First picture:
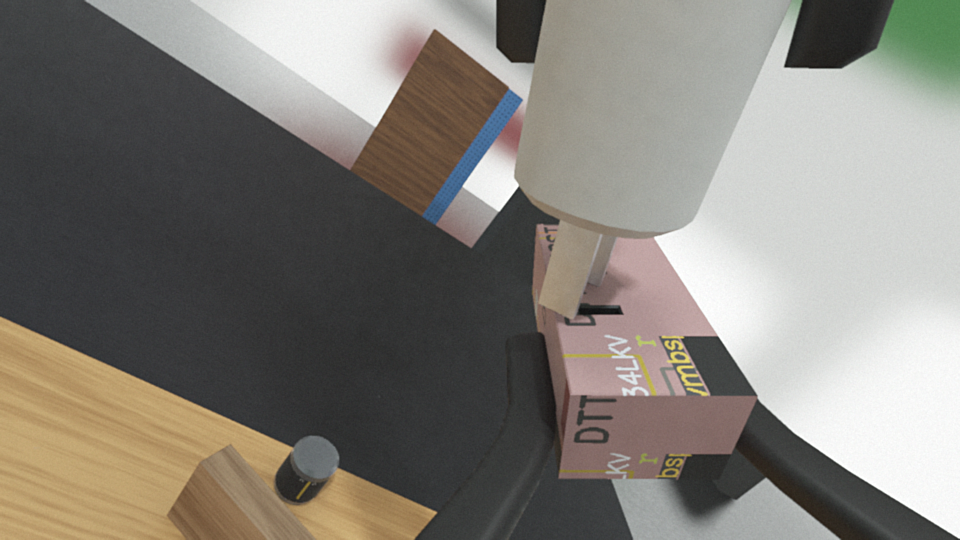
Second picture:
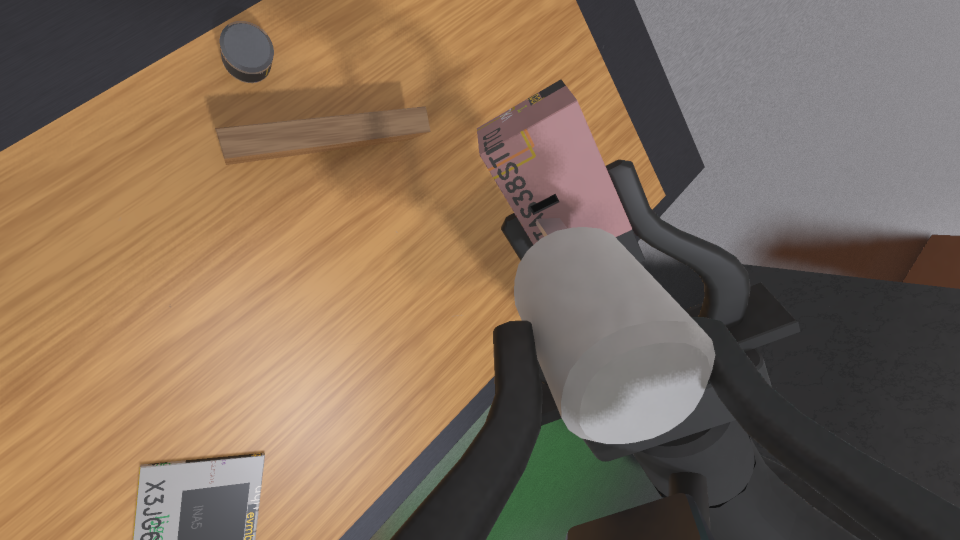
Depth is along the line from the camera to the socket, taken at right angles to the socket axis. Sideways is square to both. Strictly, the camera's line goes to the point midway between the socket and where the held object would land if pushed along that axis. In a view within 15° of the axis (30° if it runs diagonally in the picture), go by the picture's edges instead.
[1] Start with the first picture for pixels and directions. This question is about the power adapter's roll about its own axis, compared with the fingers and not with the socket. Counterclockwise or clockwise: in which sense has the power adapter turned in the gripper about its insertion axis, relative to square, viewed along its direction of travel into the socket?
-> Clockwise
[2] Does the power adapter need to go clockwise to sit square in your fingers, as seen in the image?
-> No
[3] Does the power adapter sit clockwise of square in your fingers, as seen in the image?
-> Yes
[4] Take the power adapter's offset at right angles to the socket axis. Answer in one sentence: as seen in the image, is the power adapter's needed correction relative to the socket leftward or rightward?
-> Its needed correction is rightward.
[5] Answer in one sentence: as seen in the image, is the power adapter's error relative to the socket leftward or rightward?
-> Its error is leftward.
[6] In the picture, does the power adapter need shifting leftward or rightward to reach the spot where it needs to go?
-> It needs shifting rightward.
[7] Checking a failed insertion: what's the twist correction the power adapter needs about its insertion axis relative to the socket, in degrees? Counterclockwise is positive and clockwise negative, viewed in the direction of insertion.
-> 32°
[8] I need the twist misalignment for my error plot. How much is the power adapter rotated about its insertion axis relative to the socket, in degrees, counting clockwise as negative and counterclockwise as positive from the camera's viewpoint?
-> -32°
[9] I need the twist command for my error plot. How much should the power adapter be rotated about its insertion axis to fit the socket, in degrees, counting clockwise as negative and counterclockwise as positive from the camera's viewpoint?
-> 32°
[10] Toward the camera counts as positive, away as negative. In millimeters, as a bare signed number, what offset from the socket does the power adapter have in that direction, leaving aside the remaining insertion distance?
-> 4
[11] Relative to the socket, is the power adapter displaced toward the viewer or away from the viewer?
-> Toward the viewer
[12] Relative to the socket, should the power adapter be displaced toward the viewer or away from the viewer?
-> Away from the viewer
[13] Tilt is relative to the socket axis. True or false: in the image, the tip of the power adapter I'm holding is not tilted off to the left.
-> False
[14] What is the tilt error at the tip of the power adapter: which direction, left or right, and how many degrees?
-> Left, 9°
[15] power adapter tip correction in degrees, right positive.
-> 9
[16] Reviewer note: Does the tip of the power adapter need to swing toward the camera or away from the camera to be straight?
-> The tip needs to swing 3° away from the camera.
